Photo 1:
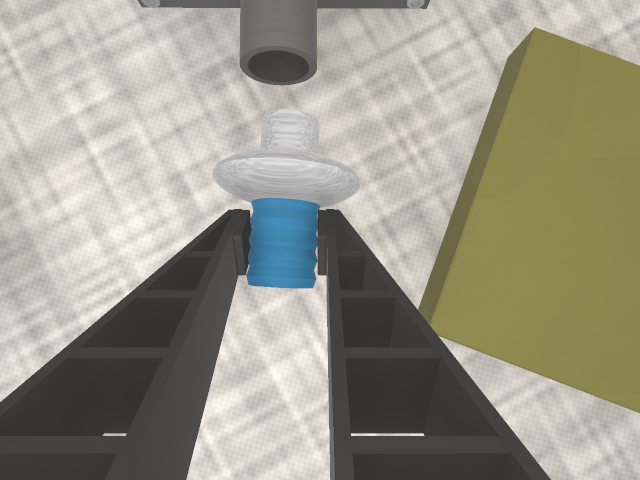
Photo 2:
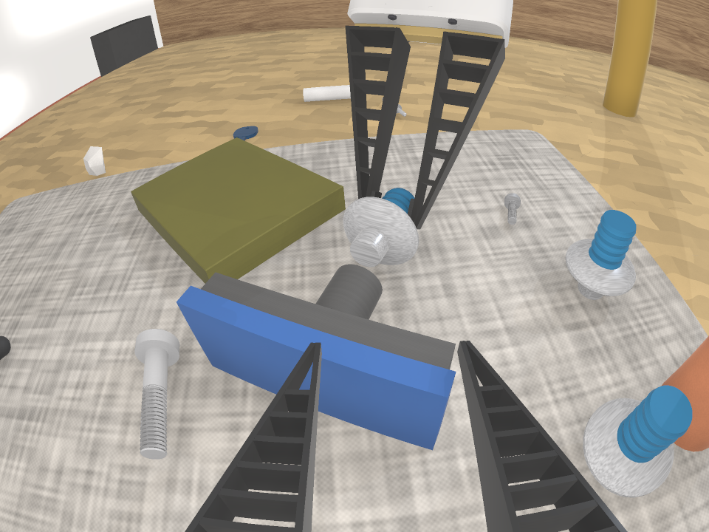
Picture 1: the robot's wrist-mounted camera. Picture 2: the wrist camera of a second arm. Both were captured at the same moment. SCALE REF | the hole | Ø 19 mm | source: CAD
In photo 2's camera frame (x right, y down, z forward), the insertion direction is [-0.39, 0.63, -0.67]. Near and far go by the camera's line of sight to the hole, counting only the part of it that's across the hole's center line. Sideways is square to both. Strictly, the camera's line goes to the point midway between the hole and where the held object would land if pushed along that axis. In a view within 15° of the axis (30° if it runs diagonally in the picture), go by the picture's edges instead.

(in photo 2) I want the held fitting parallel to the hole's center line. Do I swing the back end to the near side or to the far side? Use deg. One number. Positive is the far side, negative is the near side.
1
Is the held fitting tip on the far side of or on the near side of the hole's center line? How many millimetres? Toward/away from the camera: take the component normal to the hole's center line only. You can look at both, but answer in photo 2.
0.2 mm to the near side
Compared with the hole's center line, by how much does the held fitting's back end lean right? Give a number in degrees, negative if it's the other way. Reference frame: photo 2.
3
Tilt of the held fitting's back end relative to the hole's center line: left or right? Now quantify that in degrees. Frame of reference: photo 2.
3° right
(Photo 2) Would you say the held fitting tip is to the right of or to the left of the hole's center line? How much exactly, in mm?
4.5 mm left
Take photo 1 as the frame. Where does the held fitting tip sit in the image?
[291, 120]
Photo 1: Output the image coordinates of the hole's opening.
[278, 67]
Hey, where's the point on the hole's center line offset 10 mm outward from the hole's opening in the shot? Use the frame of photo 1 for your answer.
[278, 98]
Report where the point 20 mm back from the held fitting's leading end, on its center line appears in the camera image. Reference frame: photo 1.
[287, 185]
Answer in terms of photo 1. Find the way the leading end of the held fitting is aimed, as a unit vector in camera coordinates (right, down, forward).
[0.05, -1.00, 0.08]
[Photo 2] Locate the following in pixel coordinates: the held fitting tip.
[364, 254]
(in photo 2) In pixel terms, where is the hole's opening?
[358, 283]
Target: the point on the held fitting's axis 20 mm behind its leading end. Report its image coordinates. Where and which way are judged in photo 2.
[380, 231]
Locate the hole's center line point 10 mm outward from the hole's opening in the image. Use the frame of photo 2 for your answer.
[366, 269]
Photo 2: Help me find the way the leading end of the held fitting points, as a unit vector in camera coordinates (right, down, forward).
[-0.44, 0.62, -0.65]
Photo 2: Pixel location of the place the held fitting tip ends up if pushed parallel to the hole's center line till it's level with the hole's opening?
[350, 278]
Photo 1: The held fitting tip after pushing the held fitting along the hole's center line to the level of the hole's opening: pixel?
[291, 64]
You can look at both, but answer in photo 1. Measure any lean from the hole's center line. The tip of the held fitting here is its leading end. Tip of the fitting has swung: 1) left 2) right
2
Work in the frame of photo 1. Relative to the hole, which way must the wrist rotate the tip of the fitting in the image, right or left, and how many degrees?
Left, 3 degrees
